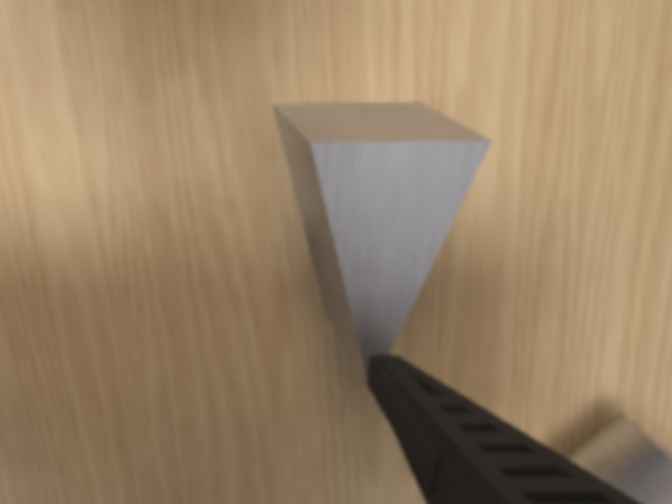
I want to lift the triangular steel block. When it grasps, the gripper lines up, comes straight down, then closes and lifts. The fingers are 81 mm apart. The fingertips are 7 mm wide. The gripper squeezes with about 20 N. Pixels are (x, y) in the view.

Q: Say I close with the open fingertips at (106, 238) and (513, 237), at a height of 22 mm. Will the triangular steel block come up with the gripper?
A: Yes.
